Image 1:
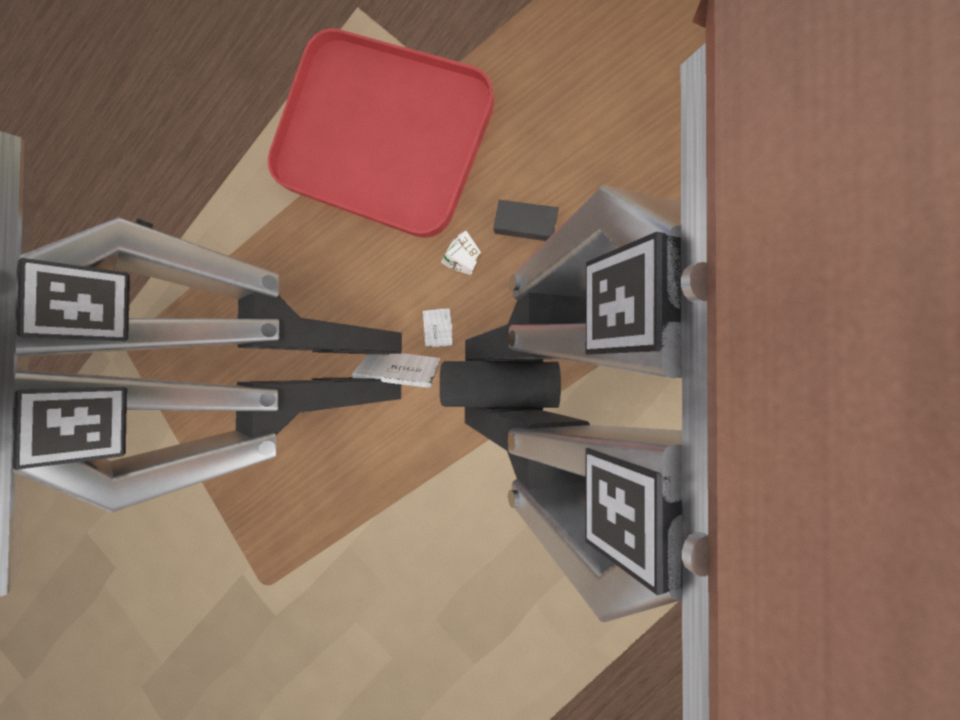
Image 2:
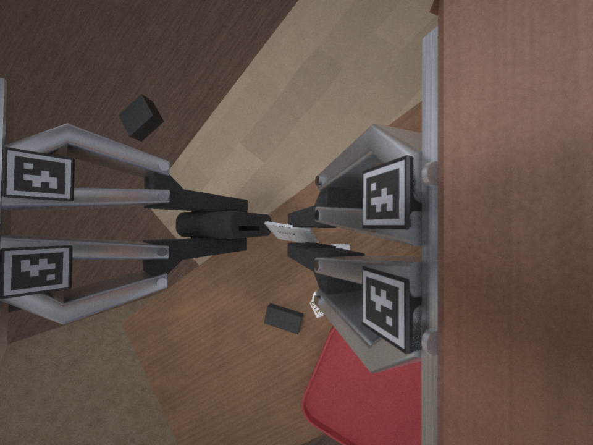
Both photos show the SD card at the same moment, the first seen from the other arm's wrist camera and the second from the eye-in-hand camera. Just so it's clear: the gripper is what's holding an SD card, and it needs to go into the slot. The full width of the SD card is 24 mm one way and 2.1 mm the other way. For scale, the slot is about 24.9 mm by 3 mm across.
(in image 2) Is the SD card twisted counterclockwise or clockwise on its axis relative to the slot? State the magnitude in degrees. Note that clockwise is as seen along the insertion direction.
Clockwise, 26 degrees

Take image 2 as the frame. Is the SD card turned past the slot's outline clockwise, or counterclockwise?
clockwise

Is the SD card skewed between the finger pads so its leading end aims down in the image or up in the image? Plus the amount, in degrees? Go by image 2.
Up, 7 degrees

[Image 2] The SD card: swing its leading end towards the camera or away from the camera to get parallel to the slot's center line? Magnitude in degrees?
Towards, 4 degrees

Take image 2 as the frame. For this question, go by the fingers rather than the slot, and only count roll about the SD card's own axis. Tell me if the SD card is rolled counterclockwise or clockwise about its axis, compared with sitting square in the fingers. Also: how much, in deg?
Clockwise, 27 degrees

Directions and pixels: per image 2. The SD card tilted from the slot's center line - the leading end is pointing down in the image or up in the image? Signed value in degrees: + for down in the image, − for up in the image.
-7

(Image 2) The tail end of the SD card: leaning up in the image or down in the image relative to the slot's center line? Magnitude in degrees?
Down, 7 degrees

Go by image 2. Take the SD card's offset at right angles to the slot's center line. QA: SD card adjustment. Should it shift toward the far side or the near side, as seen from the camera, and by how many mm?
Near side, 15.6 mm

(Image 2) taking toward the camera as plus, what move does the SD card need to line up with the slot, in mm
+15.6 mm

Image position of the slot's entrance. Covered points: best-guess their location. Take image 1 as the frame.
(448, 376)

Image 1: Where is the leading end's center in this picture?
(435, 372)

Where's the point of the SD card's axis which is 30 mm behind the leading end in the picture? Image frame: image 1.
(367, 363)

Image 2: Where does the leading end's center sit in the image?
(271, 230)

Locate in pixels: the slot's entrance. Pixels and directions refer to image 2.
(250, 228)

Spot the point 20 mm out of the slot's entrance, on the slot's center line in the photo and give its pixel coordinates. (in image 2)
(278, 228)

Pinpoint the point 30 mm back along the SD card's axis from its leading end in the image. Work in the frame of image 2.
(312, 237)

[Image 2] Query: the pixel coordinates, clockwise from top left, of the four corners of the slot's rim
(239, 225), (259, 226), (259, 230), (239, 231)

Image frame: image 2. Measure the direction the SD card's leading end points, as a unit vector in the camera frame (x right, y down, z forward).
[-0.91, -0.13, 0.39]

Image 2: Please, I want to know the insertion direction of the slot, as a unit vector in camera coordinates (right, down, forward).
[-0.94, 0.00, 0.33]

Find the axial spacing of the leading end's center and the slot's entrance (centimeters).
0.77 cm

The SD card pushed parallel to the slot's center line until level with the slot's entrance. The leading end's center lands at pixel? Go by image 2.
(261, 230)

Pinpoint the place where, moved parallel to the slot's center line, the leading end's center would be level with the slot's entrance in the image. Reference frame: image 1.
(453, 372)

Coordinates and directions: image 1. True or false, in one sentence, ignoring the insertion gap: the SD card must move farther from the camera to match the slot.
False, it must not move farther from the camera.

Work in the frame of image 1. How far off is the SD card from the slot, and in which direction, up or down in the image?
1.9 mm up

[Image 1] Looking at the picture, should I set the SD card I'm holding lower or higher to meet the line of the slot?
lower
